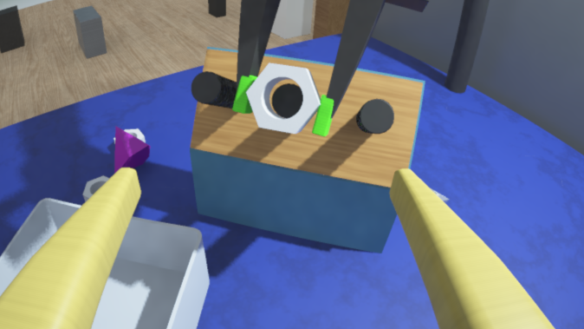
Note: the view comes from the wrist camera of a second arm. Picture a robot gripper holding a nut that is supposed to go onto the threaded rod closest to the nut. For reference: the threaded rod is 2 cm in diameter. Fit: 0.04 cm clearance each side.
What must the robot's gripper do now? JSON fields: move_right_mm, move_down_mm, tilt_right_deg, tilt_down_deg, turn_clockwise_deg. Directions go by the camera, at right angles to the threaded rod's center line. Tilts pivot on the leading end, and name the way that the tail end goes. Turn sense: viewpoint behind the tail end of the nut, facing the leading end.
{"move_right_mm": -1.8, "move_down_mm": 0.2, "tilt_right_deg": 2, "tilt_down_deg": -3, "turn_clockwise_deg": 0}
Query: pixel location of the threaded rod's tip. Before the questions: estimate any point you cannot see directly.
(288,100)
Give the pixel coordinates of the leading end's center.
(288,98)
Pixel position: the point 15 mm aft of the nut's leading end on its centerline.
(282,98)
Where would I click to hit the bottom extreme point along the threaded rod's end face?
(288,116)
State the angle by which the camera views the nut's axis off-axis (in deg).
11 degrees
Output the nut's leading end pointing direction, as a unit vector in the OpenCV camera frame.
[0.23, -0.08, 0.97]
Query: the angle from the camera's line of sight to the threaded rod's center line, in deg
10 degrees
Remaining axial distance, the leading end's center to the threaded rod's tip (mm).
Hard to tell from nearly end-on: roughly 0 to 22 mm. A look from the side would help.
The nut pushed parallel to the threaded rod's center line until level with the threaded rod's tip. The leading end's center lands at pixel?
(291,100)
